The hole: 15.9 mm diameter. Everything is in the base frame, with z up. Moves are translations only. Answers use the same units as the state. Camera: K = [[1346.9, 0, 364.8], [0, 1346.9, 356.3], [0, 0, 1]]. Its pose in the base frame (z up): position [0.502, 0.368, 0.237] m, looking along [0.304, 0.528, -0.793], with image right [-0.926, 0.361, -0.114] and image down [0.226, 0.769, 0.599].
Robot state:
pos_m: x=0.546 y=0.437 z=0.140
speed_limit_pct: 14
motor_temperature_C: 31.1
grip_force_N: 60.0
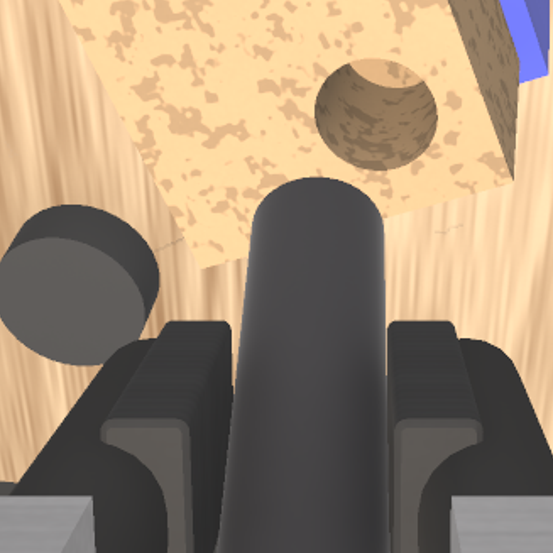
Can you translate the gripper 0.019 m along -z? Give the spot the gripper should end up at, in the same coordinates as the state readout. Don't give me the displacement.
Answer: x=0.546 y=0.437 z=0.121
